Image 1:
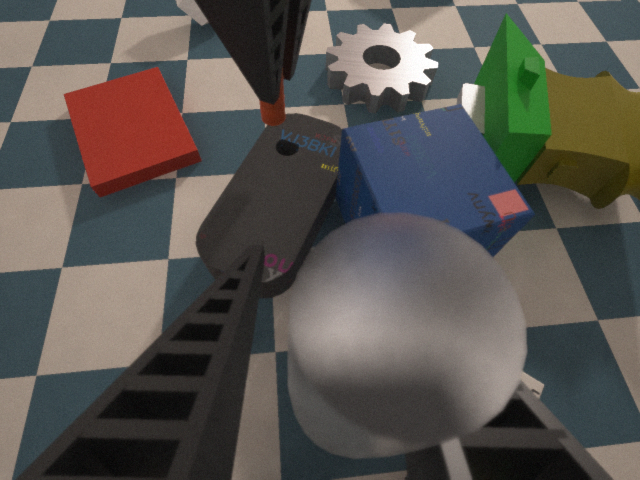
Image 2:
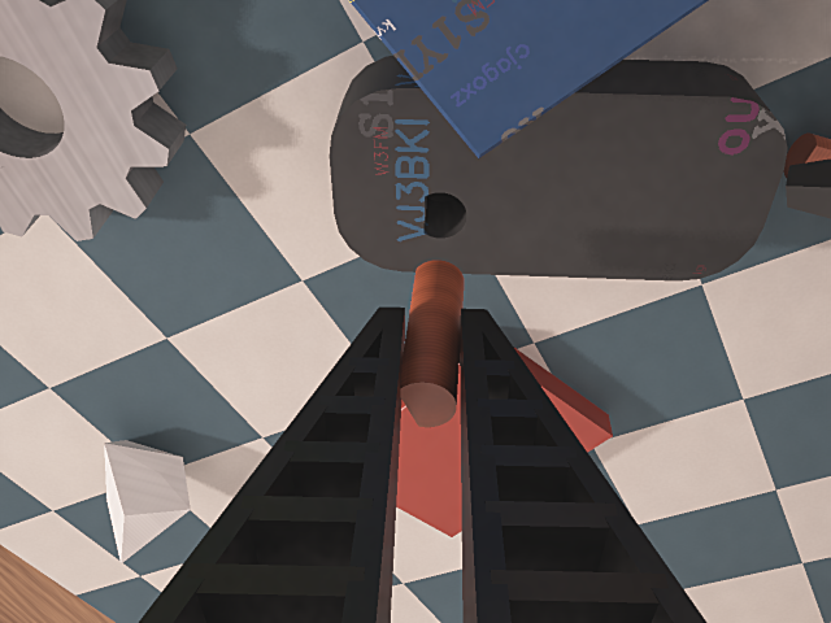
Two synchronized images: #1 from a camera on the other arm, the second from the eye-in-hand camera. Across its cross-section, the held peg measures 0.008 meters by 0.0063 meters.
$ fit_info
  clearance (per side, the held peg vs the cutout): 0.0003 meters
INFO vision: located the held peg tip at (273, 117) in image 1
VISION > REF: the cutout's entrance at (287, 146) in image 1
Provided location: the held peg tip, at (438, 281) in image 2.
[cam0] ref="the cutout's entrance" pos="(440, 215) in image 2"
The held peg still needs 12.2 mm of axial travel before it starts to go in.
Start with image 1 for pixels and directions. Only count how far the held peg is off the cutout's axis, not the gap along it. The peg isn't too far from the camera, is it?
Yes, it is.

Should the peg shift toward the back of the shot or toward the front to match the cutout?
Toward the front

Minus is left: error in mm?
-3.8 mm

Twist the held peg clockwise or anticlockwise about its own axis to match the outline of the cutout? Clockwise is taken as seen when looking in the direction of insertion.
clockwise

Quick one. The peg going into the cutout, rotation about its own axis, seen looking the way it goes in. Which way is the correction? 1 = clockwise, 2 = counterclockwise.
1

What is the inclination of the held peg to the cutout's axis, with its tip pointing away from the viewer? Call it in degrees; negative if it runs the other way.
-1.6
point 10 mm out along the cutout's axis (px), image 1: (285, 125)
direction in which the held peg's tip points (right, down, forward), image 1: [-0.04, 0.49, 0.87]
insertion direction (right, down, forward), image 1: [-0.02, 0.46, 0.89]
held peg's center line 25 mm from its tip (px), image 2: (425, 398)
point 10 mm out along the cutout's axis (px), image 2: (438, 250)
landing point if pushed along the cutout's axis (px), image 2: (440, 238)
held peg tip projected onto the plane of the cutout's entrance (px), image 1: (276, 143)

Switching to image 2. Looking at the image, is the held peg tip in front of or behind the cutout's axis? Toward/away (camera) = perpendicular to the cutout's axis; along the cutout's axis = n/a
behind
